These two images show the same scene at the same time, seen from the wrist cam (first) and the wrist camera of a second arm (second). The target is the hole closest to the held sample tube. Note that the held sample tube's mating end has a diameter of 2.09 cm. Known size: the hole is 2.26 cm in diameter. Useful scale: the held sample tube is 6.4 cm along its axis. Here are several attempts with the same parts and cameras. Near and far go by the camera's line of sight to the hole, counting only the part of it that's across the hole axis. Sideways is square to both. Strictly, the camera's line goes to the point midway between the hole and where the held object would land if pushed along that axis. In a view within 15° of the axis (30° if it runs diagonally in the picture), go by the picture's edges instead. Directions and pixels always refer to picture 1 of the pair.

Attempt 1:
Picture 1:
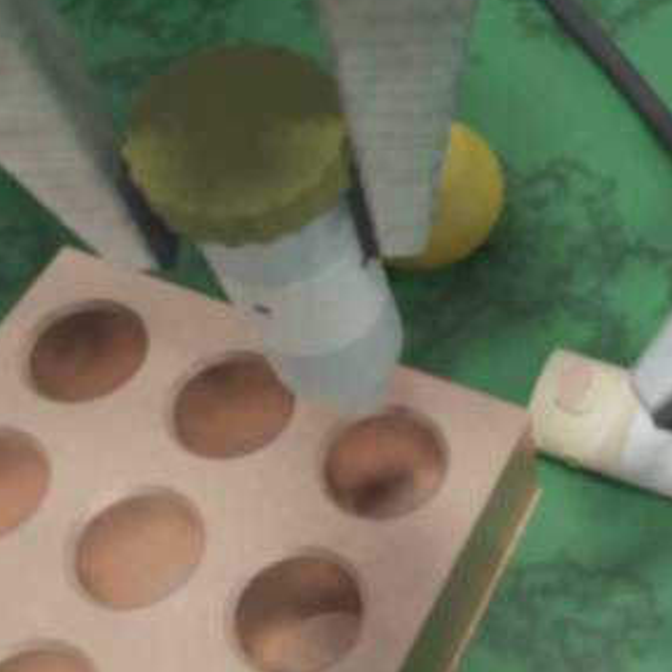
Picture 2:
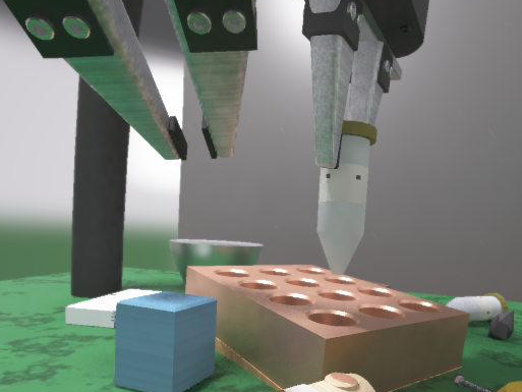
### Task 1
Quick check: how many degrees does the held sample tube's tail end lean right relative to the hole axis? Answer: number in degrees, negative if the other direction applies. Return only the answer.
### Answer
-4

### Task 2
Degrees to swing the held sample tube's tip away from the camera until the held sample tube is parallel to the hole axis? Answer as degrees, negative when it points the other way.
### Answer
-3

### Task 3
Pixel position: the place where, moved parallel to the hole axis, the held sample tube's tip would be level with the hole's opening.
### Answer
(383, 460)

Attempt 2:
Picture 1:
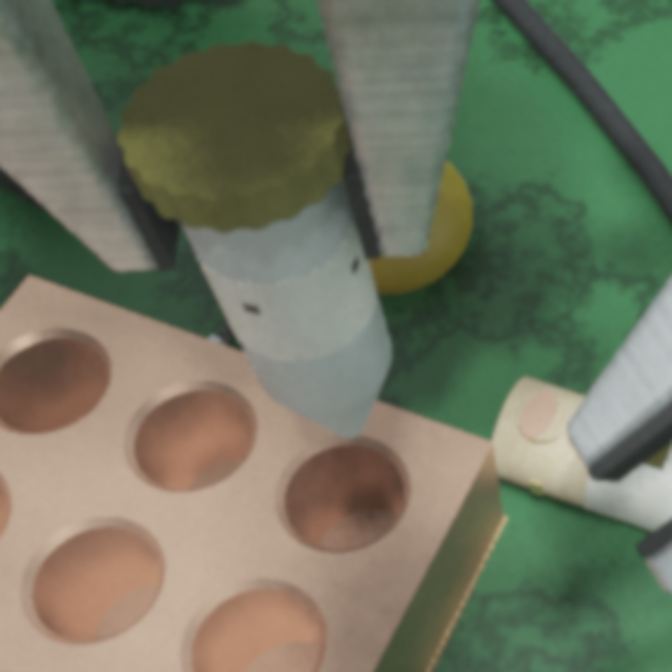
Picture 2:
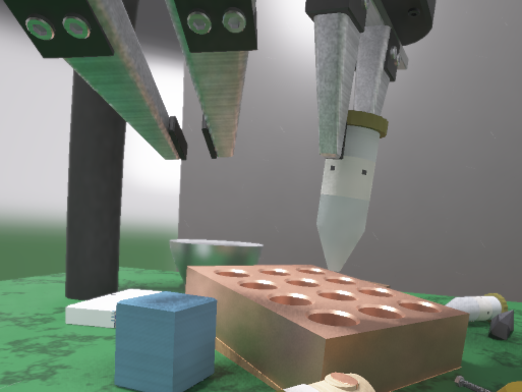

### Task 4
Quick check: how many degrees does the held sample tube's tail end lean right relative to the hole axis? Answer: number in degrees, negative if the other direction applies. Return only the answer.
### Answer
-1

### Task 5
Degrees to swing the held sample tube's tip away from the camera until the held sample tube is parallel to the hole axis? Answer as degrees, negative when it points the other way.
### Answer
+2

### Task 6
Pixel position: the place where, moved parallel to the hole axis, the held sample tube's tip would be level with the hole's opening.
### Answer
(373, 489)

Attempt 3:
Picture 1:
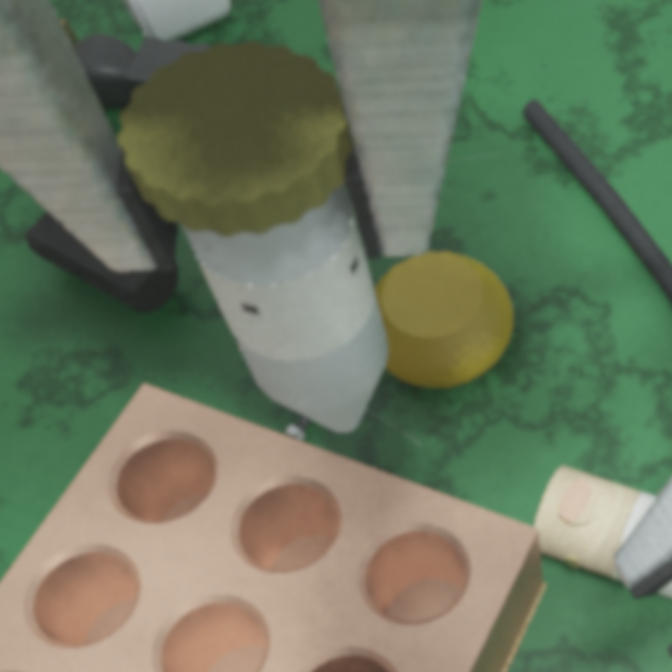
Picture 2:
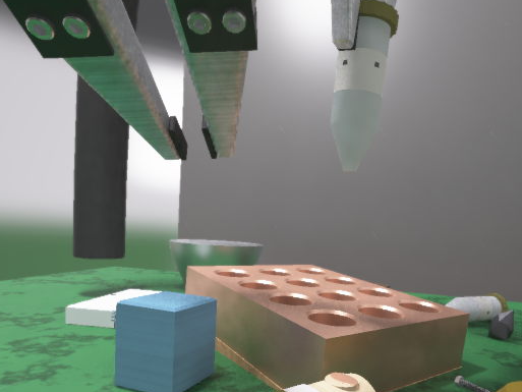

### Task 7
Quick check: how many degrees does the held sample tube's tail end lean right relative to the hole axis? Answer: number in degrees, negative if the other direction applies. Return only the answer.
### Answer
0

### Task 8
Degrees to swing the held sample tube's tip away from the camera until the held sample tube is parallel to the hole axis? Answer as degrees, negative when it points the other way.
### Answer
0

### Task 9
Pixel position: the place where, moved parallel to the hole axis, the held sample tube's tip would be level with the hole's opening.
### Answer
(403, 579)
